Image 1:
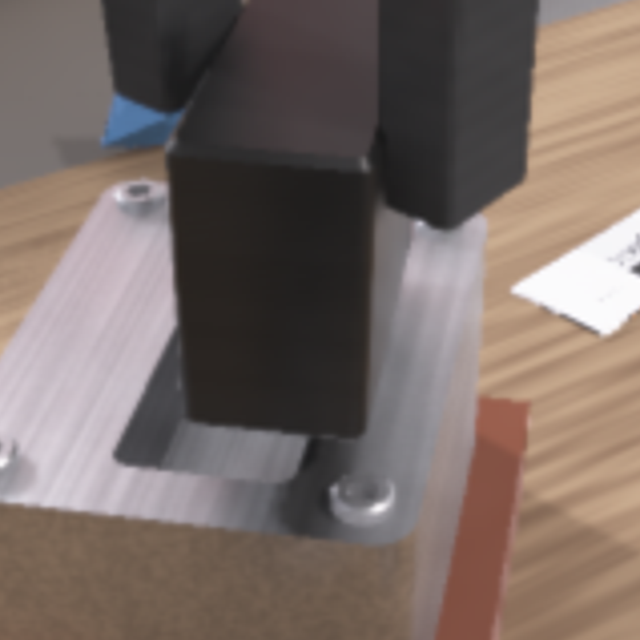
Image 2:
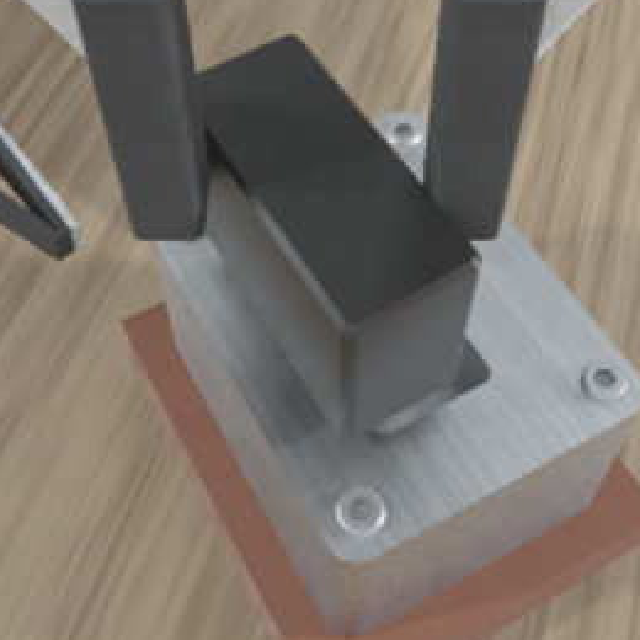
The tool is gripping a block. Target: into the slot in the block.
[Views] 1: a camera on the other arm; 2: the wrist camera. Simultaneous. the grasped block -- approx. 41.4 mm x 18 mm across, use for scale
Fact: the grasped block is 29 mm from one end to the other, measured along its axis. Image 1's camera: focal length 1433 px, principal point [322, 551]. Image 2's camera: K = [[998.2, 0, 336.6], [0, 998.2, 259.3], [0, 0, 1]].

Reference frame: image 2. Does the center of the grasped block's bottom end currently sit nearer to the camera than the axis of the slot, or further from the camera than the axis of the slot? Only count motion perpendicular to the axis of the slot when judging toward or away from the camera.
nearer
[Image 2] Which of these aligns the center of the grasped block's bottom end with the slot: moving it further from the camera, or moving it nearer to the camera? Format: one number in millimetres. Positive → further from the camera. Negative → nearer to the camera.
3.5
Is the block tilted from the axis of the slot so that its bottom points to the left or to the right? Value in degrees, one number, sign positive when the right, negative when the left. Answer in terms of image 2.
0
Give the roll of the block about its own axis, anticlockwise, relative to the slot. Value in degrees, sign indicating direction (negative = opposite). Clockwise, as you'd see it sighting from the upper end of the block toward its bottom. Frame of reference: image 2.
2
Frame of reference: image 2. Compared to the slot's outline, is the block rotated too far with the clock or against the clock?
against
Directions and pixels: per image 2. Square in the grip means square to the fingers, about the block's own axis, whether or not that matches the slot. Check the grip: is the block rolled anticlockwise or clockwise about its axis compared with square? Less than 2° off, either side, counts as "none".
anticlockwise
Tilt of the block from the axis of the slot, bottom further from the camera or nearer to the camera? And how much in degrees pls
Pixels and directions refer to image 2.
further, 3°
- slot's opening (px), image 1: [249, 351]
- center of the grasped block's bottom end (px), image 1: [307, 322]
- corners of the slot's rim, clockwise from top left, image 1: [215, 243], [369, 256], [292, 485], [107, 464]
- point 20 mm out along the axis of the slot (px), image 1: [237, 185]
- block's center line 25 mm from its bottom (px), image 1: [308, 95]
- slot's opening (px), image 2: [360, 292]
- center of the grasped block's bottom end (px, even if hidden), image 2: [321, 295]
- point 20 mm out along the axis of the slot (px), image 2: [364, 205]
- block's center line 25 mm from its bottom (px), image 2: [318, 185]
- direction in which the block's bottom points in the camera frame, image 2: [0.00, 0.54, 0.84]
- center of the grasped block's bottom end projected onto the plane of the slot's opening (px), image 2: [321, 312]
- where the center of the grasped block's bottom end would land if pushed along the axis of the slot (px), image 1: [308, 356]
